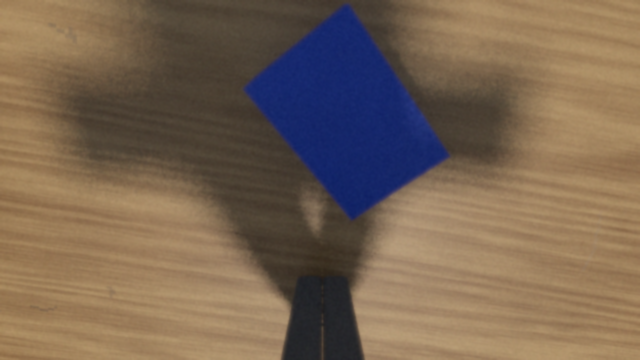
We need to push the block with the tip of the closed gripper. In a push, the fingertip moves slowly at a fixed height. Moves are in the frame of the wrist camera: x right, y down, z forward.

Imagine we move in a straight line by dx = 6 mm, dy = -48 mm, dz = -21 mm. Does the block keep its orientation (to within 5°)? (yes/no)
no
